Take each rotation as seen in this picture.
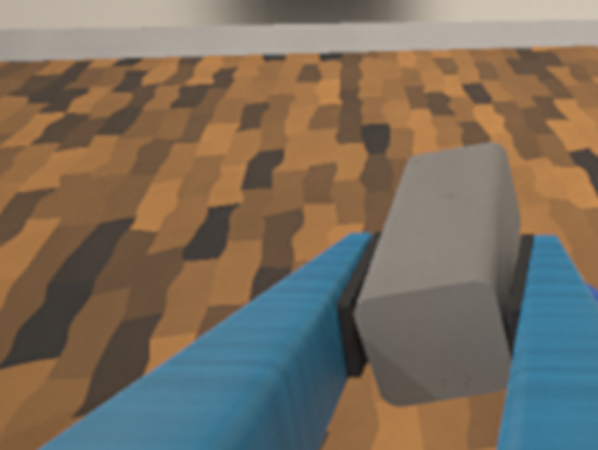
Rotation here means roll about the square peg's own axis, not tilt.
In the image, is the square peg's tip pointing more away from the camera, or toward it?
Away
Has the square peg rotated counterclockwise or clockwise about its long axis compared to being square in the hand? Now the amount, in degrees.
Counterclockwise, 8.5°
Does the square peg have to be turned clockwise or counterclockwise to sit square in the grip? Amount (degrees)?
Clockwise, 8.5°
